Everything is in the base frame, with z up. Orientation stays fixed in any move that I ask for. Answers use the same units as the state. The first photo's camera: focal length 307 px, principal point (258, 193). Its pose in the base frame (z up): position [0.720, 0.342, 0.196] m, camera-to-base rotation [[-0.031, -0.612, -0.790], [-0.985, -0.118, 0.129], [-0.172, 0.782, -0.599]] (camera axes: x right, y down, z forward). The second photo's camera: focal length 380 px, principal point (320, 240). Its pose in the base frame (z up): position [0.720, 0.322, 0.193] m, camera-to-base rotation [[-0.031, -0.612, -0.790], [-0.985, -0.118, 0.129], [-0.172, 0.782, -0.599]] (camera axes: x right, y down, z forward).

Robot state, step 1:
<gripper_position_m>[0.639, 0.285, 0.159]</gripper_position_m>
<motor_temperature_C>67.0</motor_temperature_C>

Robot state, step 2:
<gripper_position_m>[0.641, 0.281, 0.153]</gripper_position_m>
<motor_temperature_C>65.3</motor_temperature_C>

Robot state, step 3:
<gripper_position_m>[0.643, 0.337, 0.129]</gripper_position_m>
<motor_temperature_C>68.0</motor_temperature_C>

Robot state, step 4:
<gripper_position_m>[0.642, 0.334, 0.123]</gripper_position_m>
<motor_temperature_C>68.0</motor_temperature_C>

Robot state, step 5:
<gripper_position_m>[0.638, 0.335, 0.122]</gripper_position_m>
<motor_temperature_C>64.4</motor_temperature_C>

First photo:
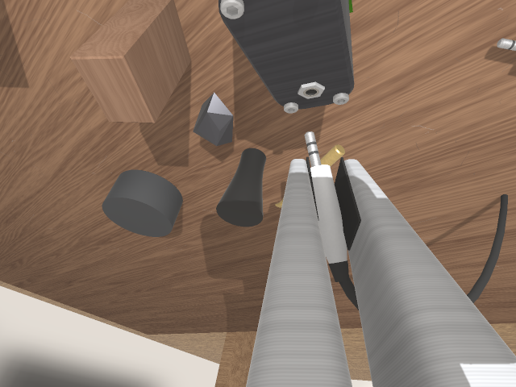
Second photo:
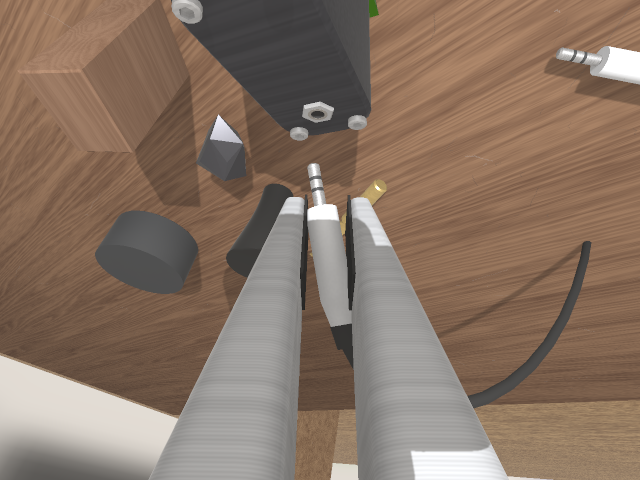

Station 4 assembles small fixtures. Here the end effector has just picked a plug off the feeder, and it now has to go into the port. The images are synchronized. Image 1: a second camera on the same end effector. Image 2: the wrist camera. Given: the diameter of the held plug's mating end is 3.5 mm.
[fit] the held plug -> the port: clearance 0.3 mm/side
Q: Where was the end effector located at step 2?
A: [0.641, 0.281, 0.153]
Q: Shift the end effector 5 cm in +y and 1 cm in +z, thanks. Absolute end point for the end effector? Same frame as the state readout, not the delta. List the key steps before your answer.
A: Now at [0.638, 0.335, 0.122]
Move by [0.000, 0.050, 0.010]
x: 0.638 + 0.000 = 0.638
y: 0.335 + 0.050 = 0.385
z: 0.122 + 0.010 = 0.132
Final answer: [0.638, 0.385, 0.132]
